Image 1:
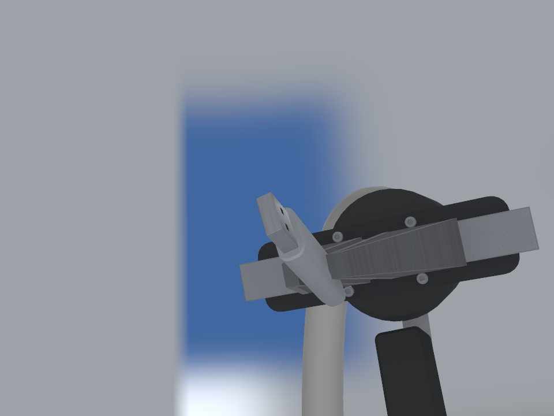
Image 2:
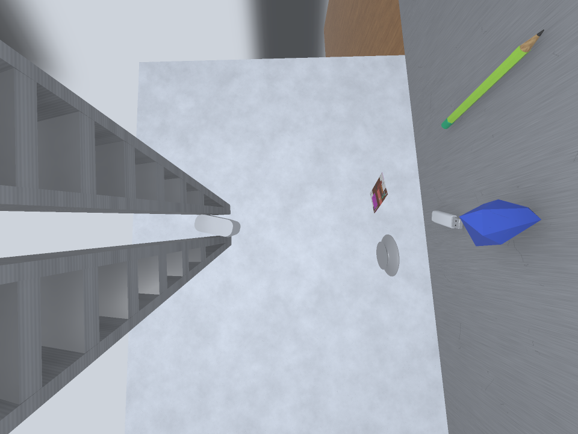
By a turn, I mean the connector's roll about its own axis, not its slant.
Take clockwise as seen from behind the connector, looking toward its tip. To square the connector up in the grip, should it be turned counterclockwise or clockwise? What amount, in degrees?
Counterclockwise, 14.3°

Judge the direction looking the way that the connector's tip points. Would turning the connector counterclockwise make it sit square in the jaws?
Yes
